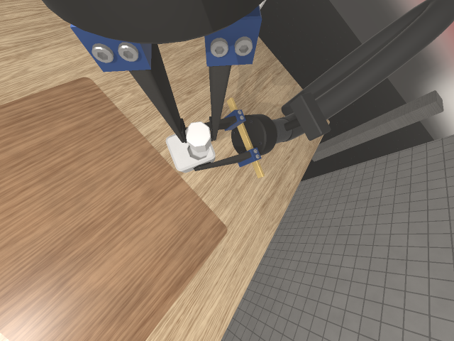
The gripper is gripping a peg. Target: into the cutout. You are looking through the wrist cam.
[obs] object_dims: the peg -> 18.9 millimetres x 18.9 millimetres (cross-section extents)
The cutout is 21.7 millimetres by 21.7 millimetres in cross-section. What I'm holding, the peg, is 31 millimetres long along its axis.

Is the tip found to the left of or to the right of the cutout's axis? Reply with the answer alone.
right
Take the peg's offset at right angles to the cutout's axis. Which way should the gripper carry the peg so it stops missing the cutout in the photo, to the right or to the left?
It should carry it to the left.
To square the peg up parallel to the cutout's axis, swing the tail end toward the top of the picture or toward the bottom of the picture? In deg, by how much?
0 degrees
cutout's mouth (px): (198, 149)
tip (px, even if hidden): (200, 142)
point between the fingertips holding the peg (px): (198, 135)
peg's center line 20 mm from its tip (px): (198, 137)
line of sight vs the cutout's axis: 11 degrees
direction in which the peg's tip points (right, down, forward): [-0.05, 0.06, 1.00]
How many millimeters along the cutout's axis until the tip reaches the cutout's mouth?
Unclear from nearly end-on: about 17 to 38 mm. A look from the side would settle it.
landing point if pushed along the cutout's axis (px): (202, 147)
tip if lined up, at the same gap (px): (195, 144)
